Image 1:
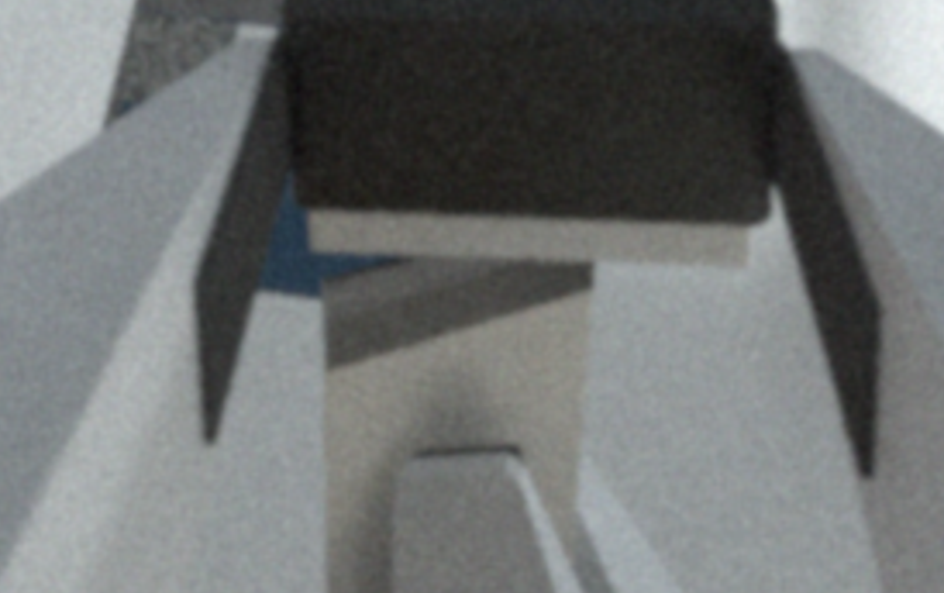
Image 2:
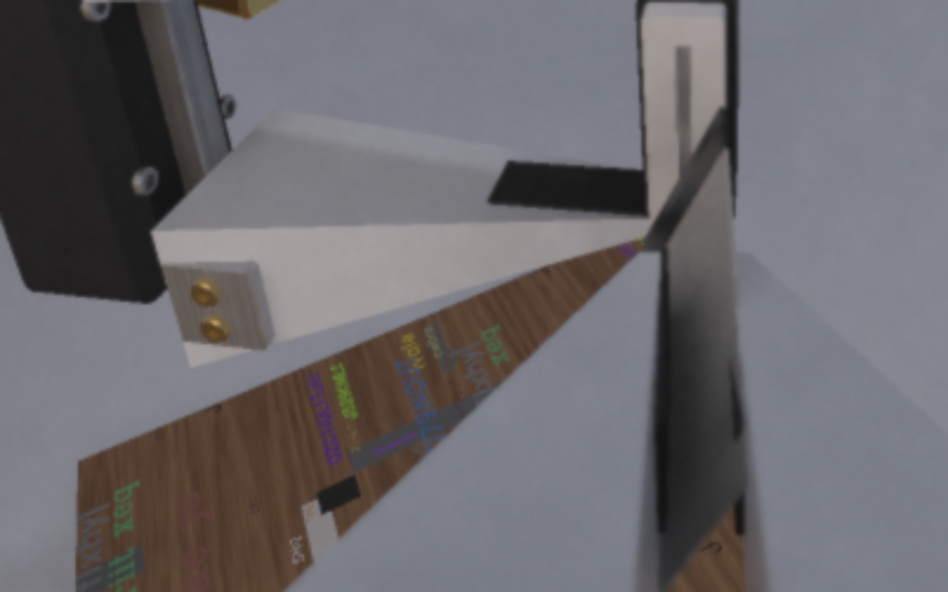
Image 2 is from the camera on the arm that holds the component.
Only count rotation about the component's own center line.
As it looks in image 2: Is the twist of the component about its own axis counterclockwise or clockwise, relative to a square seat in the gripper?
Clockwise
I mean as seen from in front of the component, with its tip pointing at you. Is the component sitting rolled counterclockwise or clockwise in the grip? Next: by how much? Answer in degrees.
26 degrees counterclockwise
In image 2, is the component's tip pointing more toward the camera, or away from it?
Away
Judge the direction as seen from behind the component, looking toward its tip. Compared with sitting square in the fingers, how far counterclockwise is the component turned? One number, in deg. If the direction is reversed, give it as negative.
-26
